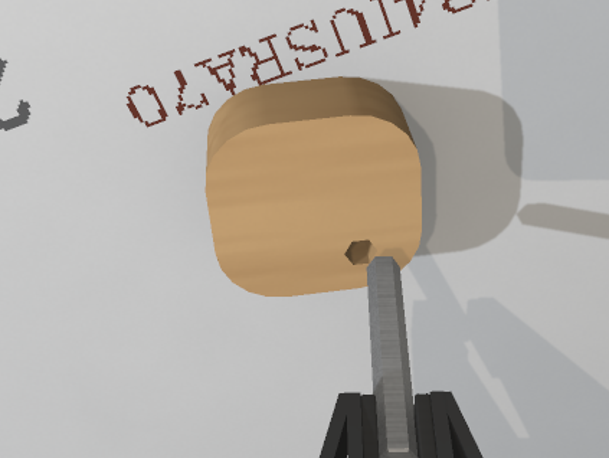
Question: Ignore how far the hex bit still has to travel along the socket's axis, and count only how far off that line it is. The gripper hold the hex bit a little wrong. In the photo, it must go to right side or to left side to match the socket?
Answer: Left side

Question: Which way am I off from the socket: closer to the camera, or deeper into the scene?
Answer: Closer to the camera.

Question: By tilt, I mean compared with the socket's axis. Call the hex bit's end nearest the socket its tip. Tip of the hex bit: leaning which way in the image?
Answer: Right

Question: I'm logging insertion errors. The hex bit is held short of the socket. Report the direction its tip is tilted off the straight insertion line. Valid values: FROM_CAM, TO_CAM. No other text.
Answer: TO_CAM

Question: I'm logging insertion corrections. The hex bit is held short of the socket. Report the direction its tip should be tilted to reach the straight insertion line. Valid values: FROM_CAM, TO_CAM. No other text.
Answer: FROM_CAM

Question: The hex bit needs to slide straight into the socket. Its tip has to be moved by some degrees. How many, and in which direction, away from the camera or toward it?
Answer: 4 degrees, away from the camera.
